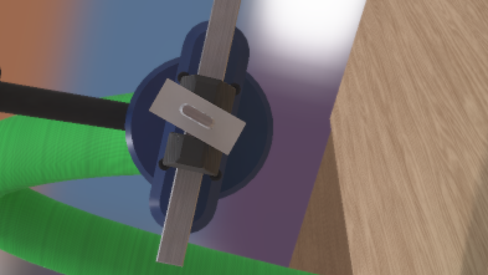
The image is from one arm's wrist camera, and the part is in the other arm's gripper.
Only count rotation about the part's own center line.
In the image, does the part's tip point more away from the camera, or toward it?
toward

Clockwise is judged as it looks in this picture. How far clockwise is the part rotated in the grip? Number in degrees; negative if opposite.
17

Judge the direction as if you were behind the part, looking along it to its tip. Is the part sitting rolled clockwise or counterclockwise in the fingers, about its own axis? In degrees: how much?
counterclockwise, 17°

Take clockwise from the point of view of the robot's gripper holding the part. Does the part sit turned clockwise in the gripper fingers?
no

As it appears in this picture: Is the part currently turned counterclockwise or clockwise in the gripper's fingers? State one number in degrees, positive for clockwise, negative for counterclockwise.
17
